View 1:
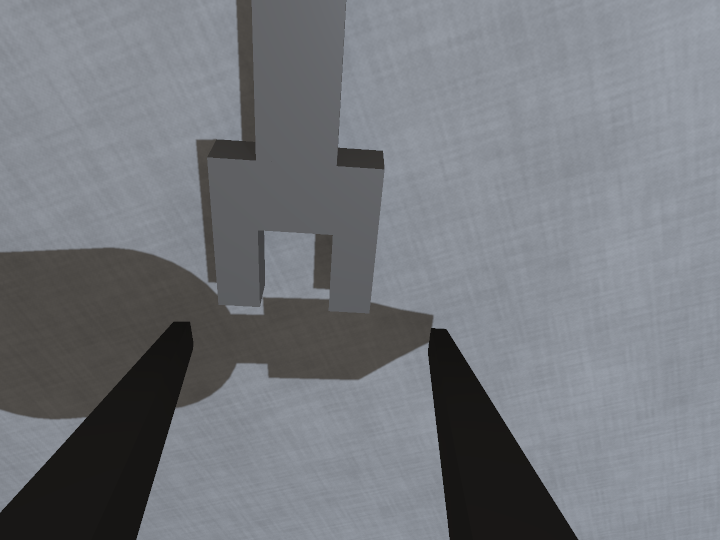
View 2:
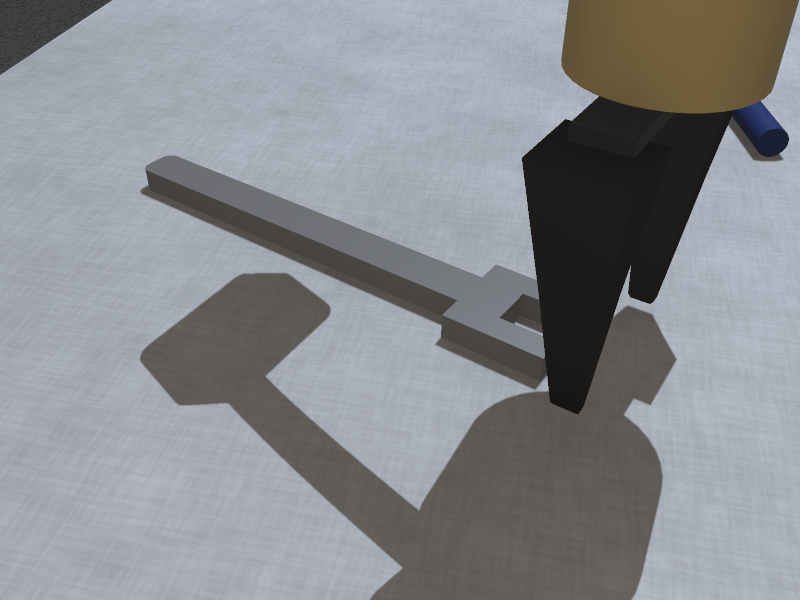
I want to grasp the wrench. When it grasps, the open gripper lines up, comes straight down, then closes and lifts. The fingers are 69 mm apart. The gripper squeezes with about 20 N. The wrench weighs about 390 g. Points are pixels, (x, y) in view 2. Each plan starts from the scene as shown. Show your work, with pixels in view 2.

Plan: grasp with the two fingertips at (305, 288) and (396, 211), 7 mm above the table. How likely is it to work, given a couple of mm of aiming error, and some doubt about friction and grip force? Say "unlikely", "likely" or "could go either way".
Way in: clear.
The fingers overlap it by 4 mm from their tips.
Width at the pads: 18 mm
Once gripped, the pads press on it head-on.
Weight: about 390 g
Center of mass: (352, 251), 1 mm horizontally from the middle of where it's gripped
The pads can hold that.
Answer: likely

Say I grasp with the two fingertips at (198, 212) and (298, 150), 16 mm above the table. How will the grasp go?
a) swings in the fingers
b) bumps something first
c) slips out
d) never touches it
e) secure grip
Way in: clear.
Between the pads: nothing. They close 5 mm short of it.
Answer: d

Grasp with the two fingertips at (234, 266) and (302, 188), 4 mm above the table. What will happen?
Way in: clear.
The fingers overlap it by 7 mm from their tips.
Width at the pads: 21 mm
Once gripped, the pads press on it about 15° from head-on.
Weight: about 390 g
Center of mass: (352, 251), 45 mm horizontally from the middle of where it's gripped
That's more twist than the pads can resist.
Answer: It swings in the fingers, since they grip too far from its center of mass.
